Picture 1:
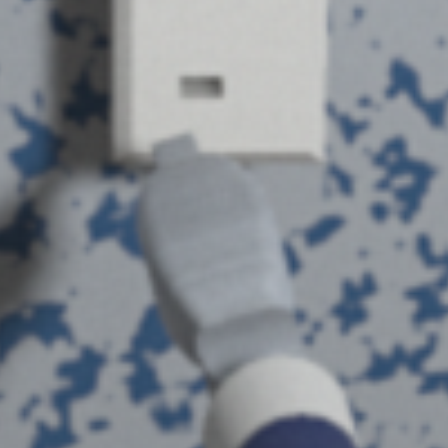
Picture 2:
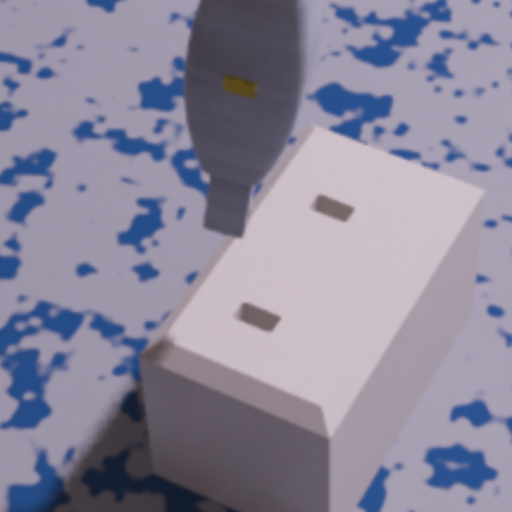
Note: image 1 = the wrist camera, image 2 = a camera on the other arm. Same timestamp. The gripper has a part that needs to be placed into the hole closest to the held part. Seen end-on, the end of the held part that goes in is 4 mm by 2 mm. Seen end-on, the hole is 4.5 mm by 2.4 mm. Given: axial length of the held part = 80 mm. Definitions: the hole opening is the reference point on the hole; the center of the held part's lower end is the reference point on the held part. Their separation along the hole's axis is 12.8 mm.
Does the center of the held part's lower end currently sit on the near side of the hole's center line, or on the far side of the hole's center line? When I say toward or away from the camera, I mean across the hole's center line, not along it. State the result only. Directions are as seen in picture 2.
Far side

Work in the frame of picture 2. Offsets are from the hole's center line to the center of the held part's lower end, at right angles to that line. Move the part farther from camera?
No

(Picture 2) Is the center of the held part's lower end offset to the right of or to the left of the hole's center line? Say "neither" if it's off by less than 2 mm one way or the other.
Left

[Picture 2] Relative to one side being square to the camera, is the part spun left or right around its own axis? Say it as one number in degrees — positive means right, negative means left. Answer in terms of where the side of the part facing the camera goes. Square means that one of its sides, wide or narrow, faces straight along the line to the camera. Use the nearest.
-9

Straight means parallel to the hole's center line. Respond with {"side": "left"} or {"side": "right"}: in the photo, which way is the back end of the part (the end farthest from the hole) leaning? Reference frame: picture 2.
{"side": "right"}

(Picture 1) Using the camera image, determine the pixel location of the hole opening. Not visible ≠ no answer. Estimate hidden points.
(201, 87)

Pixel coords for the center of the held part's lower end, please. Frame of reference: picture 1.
(173, 146)

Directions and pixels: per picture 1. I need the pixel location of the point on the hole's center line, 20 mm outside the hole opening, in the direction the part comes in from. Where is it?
(205, 176)

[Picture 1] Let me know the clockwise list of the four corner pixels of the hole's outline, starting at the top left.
(178, 75), (223, 75), (223, 98), (178, 98)

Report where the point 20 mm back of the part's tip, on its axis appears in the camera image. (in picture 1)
(206, 238)

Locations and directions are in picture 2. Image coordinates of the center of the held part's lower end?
(225, 227)

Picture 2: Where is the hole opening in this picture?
(257, 317)

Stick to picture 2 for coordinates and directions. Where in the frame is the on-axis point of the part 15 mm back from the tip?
(242, 116)

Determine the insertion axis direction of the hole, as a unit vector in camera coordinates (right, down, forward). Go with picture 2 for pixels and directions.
[-0.02, 0.60, 0.80]

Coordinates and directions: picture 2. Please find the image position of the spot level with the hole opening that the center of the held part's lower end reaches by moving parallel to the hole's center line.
(230, 310)

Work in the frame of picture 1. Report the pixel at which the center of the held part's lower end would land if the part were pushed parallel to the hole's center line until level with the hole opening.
(173, 92)

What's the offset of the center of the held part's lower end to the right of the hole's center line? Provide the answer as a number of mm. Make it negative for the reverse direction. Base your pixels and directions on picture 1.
-2.7

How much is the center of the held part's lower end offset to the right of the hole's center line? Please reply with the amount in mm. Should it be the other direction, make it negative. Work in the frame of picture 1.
-2.7
